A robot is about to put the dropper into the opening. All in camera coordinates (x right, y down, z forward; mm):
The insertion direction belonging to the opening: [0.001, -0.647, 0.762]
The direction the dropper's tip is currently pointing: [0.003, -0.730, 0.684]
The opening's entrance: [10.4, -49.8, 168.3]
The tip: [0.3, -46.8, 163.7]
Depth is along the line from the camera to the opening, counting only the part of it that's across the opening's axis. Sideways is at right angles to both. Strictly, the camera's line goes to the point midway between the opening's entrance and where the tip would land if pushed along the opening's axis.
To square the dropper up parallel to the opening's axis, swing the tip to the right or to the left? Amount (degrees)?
Left, 1°

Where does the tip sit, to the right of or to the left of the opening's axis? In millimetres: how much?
Left, 9.9 mm

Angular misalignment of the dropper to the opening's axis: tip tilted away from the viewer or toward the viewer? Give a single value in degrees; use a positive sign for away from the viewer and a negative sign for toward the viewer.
-7

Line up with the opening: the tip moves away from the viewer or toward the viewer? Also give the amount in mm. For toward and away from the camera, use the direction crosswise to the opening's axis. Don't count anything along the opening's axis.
Away, 1.5 mm
